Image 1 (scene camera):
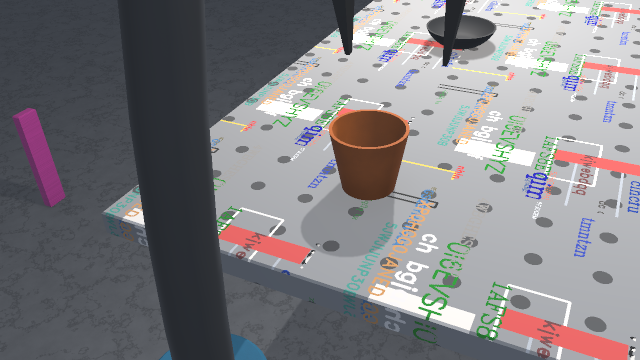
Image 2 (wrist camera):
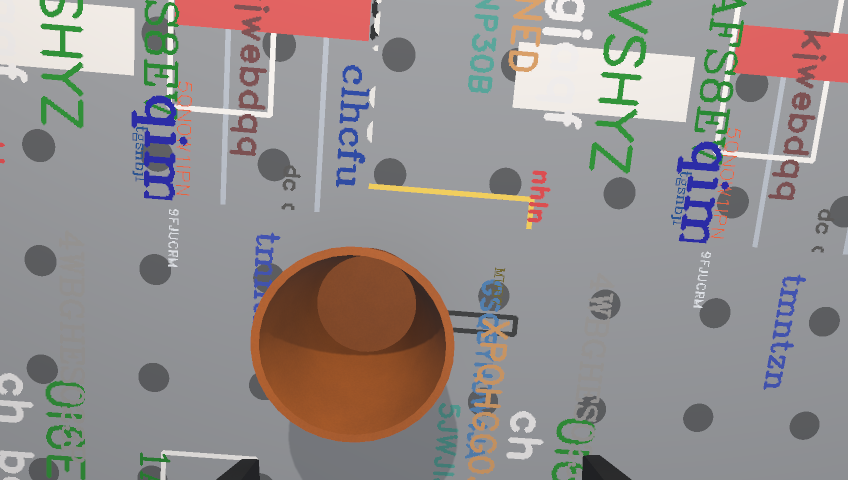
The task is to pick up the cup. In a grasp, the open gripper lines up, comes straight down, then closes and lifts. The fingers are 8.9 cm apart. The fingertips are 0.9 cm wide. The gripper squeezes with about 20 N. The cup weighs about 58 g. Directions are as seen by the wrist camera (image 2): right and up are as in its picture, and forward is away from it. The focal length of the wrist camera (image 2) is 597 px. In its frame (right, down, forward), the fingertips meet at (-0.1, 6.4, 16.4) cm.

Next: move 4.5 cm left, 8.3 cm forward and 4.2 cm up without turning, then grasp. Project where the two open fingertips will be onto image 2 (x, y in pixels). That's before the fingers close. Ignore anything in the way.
(205, 293) and (420, 291)

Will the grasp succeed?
No.
